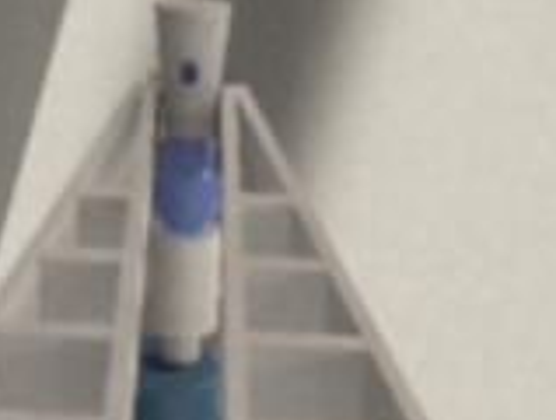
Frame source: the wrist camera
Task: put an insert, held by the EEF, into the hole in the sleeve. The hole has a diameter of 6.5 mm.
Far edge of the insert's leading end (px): (180, 346)
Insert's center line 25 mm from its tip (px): (185, 189)
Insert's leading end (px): (180, 354)
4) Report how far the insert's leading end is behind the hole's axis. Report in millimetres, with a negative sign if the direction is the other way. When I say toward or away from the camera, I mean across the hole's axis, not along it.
2
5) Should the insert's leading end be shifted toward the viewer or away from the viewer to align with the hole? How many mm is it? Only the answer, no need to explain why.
Toward, 2 mm
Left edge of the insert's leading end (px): (160, 353)
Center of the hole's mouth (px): (161, 362)
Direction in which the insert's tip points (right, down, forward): [-0.03, 0.99, 0.15]
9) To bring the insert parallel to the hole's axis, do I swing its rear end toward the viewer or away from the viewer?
Toward
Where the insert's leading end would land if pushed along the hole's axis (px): (180, 356)
